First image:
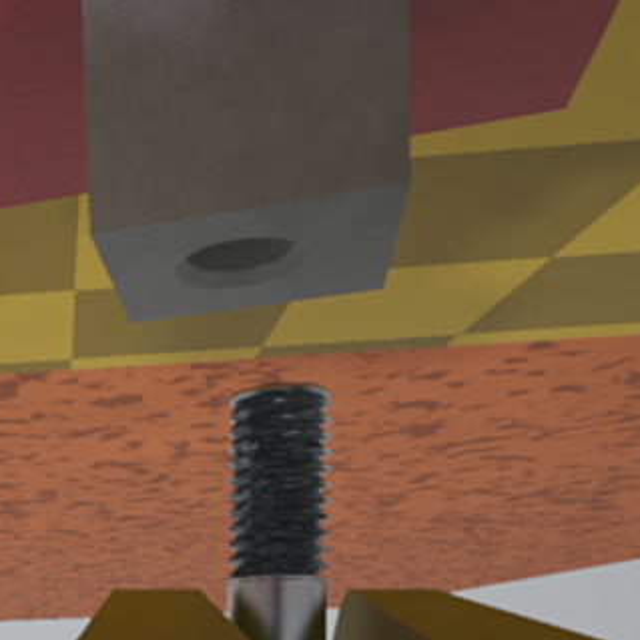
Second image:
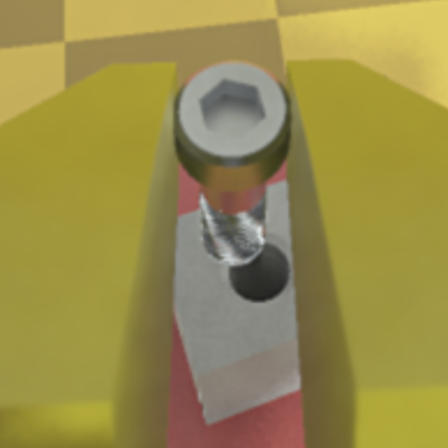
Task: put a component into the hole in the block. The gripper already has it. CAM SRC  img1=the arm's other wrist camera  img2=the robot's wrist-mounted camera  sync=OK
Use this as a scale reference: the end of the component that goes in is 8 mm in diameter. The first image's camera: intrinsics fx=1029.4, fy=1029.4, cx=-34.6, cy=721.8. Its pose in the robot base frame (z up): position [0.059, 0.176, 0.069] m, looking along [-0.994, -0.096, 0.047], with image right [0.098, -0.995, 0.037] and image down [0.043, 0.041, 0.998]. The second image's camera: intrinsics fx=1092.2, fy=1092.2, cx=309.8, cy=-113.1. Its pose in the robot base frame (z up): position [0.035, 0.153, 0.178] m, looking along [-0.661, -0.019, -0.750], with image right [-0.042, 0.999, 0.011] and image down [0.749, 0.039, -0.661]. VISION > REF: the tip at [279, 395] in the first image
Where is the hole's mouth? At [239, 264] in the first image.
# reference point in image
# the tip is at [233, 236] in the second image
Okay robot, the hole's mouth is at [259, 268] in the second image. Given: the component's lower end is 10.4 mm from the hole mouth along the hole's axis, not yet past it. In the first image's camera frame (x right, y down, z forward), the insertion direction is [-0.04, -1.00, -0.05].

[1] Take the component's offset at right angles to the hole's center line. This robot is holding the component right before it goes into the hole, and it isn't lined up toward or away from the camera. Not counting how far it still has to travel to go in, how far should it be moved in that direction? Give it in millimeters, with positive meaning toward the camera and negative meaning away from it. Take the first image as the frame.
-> +1 mm
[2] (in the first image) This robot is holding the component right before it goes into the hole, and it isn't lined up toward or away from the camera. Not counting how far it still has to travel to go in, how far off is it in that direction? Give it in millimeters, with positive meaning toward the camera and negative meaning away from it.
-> -1 mm
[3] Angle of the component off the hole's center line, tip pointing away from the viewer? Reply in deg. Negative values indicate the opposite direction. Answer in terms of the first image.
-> 1
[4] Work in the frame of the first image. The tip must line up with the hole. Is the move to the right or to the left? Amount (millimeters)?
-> left, 3 mm
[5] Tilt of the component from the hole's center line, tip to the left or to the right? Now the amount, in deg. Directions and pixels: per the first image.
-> right, 2°
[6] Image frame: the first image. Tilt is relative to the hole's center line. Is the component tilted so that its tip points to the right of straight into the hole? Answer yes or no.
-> yes
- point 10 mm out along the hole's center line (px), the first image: [242, 391]
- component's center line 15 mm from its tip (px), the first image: [277, 582]
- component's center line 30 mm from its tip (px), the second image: [232, 116]
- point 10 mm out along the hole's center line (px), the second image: [257, 236]
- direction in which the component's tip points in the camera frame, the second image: [-0.05, 0.65, 0.75]
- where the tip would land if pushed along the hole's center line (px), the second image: [236, 269]
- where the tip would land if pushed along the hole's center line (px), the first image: [276, 263]
